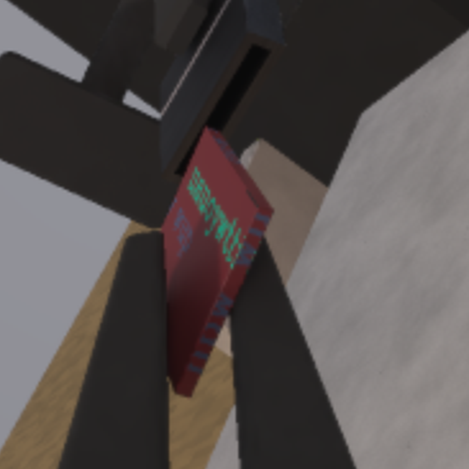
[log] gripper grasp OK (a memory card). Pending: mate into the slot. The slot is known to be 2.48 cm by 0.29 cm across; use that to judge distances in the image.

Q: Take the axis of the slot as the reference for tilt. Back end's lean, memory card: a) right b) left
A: a
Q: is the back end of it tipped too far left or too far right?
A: right
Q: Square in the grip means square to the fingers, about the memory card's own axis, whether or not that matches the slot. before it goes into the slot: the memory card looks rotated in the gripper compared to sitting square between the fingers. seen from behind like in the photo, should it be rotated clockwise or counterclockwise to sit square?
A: counterclockwise
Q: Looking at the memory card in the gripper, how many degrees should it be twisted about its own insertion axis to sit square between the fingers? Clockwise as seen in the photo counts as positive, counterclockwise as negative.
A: -26°
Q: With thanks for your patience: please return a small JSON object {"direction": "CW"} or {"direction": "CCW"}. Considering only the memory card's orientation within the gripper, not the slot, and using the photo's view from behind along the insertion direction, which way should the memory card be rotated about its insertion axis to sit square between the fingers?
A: {"direction": "CCW"}
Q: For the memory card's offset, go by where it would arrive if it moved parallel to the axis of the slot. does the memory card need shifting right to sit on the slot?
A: yes
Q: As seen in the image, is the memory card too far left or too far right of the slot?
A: Too far left
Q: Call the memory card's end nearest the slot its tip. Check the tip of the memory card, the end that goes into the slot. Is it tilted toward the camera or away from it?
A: Away from it
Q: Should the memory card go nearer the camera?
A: Yes
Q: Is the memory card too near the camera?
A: No
